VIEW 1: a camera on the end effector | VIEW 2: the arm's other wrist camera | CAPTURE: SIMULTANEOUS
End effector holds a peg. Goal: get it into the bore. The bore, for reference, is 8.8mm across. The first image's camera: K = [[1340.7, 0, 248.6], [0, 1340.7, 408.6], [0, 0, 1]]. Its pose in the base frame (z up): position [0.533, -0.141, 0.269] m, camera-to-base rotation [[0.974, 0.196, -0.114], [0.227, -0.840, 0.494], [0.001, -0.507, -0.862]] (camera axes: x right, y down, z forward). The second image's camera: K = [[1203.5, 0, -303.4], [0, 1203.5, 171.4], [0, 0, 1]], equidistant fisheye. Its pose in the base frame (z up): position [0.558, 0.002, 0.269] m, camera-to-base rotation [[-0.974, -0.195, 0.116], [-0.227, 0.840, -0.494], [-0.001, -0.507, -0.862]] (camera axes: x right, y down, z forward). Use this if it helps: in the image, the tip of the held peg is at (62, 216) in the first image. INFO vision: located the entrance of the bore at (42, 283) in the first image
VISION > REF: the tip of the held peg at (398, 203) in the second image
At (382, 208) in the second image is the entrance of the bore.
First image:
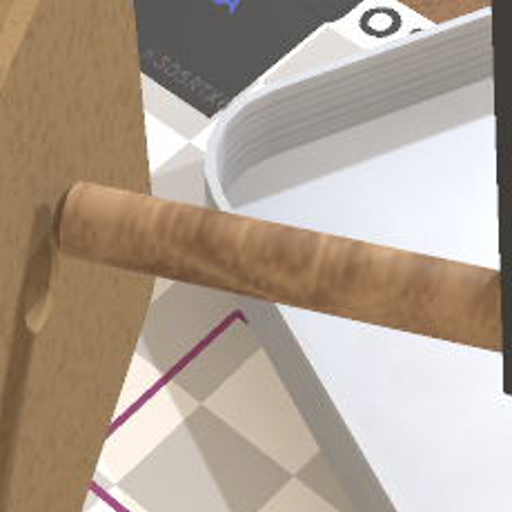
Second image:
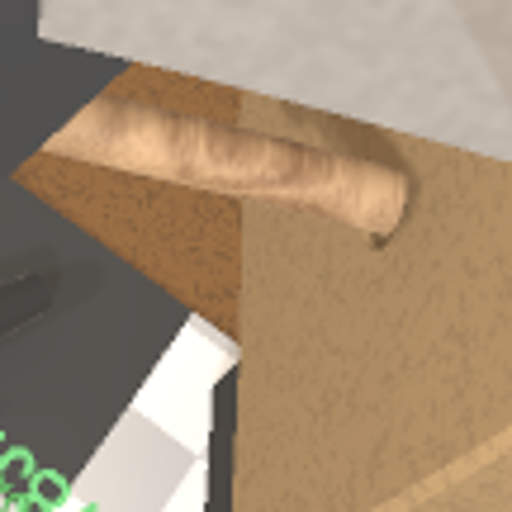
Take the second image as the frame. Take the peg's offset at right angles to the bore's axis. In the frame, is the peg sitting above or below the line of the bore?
Above

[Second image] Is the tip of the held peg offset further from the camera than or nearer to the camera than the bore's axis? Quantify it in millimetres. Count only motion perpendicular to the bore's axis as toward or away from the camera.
7 mm nearer
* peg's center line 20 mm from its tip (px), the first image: (269, 261)
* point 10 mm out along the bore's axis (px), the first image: (142, 303)
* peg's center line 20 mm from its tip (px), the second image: (232, 161)
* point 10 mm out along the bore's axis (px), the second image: (305, 191)
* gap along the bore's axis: 2 mm
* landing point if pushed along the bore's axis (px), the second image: (411, 206)
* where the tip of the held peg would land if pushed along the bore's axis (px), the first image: (44, 213)
